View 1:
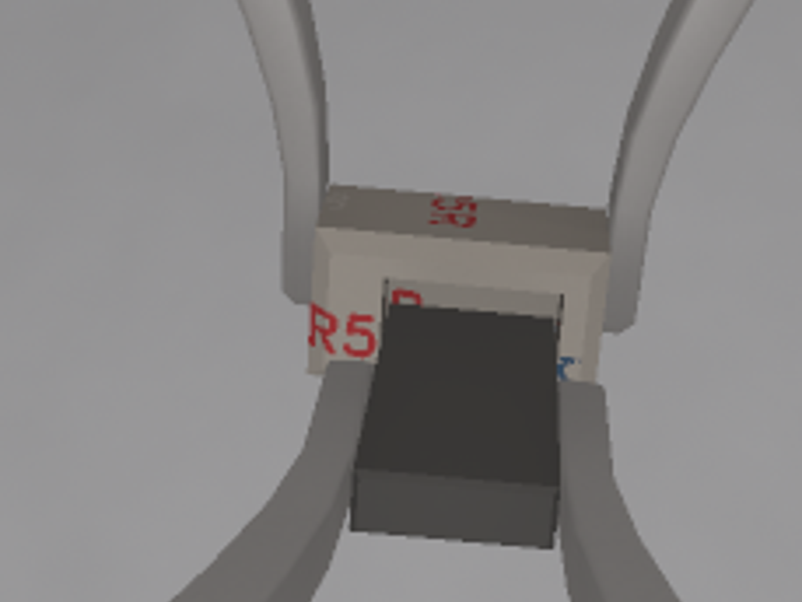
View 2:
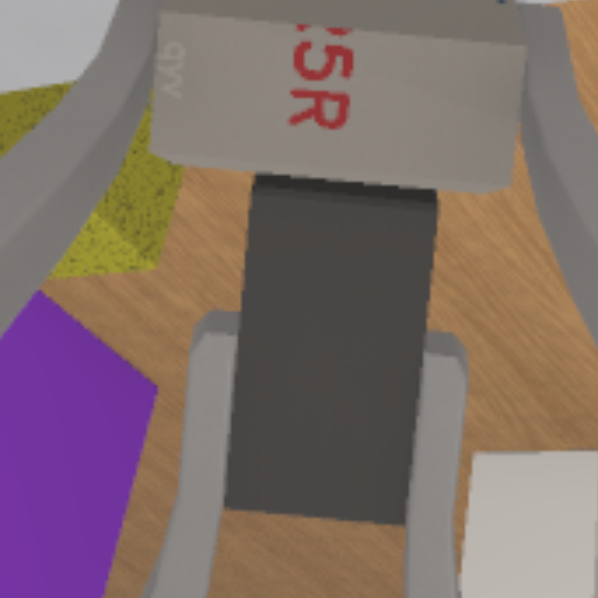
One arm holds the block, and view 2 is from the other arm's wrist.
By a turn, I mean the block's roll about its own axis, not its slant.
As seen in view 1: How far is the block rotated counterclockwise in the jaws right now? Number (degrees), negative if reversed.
0
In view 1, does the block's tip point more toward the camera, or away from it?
Away
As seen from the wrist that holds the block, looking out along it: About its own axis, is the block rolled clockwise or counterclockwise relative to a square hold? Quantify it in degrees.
0 degrees
